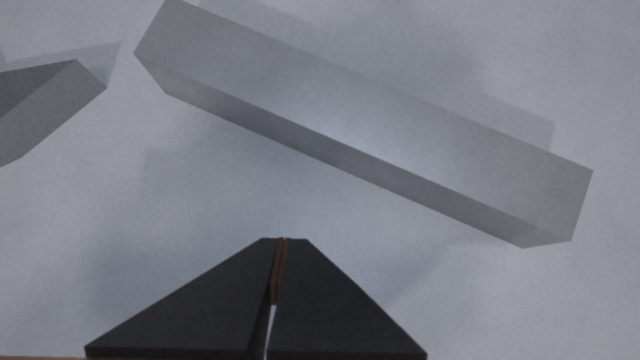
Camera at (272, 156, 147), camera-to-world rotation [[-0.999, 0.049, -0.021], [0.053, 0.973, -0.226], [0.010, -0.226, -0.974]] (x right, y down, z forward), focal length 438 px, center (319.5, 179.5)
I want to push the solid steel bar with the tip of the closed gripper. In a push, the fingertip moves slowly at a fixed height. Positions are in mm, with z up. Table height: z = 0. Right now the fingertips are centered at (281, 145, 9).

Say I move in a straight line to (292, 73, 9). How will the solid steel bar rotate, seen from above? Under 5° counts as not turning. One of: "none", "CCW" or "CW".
CW

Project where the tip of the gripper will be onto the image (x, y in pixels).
(245, 42)

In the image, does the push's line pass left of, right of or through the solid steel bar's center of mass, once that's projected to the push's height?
Left of it
